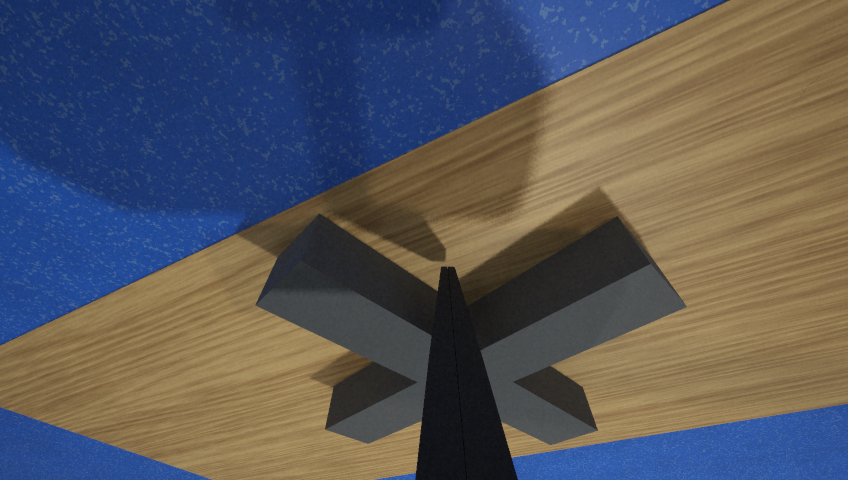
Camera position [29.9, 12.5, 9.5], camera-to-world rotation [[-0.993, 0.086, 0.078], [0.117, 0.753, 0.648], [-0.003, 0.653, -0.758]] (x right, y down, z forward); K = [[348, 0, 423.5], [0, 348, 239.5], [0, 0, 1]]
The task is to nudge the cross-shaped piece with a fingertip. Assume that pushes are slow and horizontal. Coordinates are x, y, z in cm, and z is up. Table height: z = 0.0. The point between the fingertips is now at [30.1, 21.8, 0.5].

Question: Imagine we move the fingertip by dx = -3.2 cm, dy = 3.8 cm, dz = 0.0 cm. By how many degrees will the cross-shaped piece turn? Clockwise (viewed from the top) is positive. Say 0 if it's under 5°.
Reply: 18

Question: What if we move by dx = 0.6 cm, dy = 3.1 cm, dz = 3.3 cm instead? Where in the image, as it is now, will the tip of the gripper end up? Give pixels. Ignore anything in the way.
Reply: [441, 398]

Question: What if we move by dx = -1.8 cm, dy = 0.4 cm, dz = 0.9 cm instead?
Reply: [498, 292]
